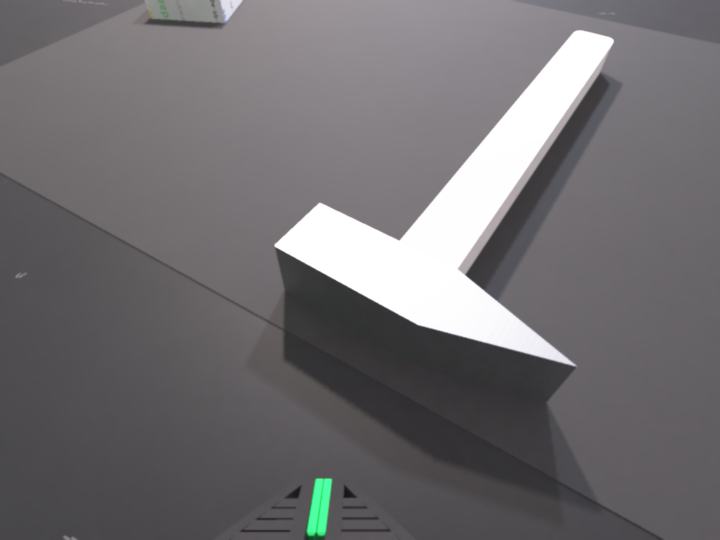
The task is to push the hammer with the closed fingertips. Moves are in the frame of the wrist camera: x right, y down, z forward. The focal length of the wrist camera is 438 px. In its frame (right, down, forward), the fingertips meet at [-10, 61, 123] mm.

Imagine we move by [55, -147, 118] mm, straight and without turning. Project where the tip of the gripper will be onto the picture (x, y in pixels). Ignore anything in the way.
[441, 113]

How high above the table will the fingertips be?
23 mm

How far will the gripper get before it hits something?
About 55 mm
